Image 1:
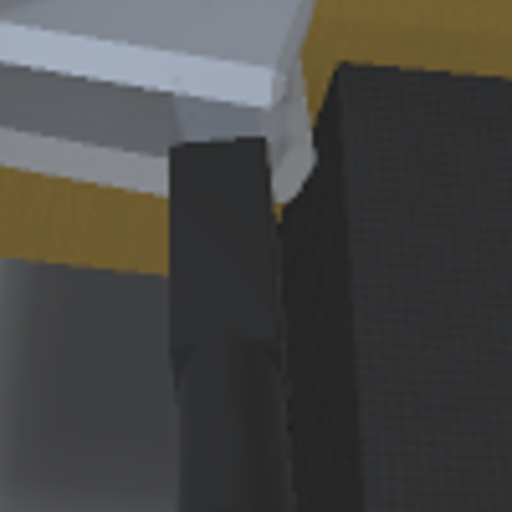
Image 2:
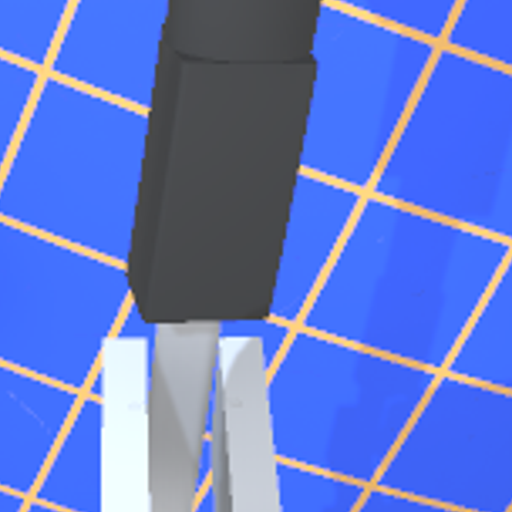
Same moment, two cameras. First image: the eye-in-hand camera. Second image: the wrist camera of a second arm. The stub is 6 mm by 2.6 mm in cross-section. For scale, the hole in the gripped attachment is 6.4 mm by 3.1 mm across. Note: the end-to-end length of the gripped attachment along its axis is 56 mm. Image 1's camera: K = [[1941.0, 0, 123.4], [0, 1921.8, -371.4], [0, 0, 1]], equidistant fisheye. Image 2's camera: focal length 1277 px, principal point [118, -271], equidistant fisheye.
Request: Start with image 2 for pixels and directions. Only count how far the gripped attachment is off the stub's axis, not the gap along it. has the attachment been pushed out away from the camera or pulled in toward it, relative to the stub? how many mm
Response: pulled in toward the camera, 5.8 mm
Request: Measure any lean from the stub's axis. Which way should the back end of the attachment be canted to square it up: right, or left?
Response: It should be canted left.
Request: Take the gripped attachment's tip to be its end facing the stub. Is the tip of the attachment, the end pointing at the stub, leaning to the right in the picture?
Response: No
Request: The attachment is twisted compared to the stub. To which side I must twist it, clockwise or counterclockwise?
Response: Clockwise
